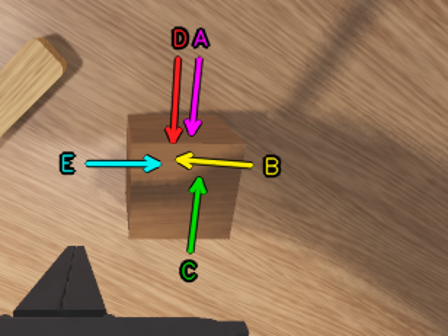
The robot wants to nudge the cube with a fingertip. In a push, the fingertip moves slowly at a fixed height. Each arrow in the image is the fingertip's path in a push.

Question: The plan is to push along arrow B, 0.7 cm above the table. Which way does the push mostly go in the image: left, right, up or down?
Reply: left

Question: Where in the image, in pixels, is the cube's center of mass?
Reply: [175, 173]

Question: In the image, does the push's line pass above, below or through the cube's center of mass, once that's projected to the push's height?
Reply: Through it

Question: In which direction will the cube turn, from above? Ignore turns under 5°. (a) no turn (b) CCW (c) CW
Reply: a
